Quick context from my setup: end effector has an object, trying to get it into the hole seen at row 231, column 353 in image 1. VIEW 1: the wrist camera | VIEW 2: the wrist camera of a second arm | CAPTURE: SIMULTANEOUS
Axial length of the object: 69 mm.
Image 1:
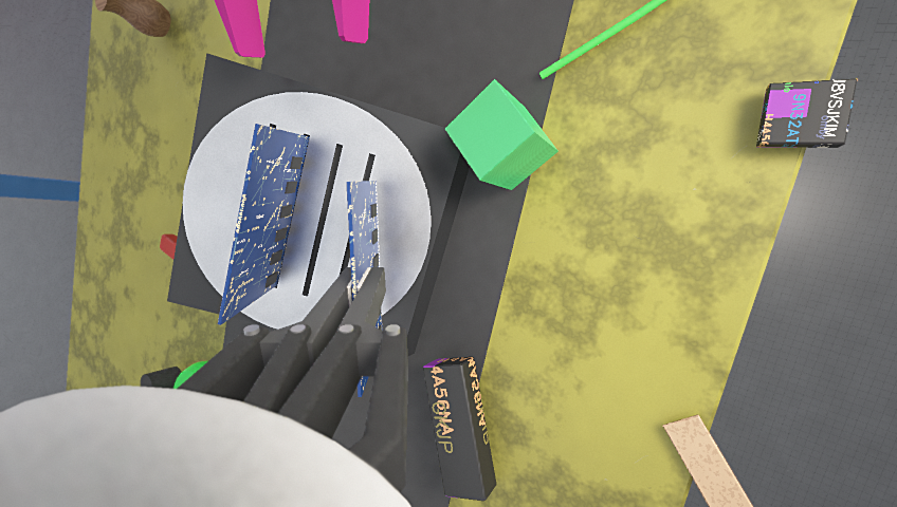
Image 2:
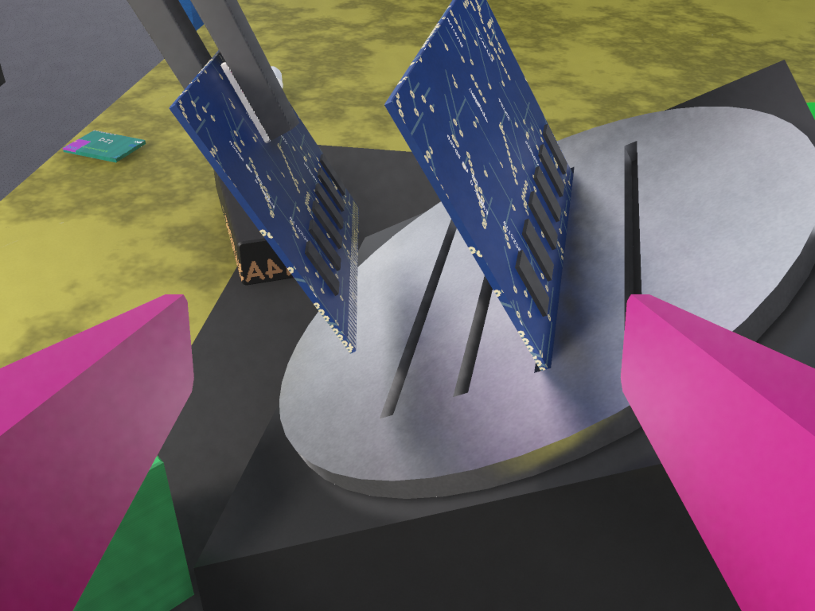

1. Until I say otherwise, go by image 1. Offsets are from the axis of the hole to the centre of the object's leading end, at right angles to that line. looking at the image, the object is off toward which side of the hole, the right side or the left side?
the right side
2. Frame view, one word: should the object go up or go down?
up
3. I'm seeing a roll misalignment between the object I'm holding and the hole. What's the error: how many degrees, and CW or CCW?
16.7° CCW
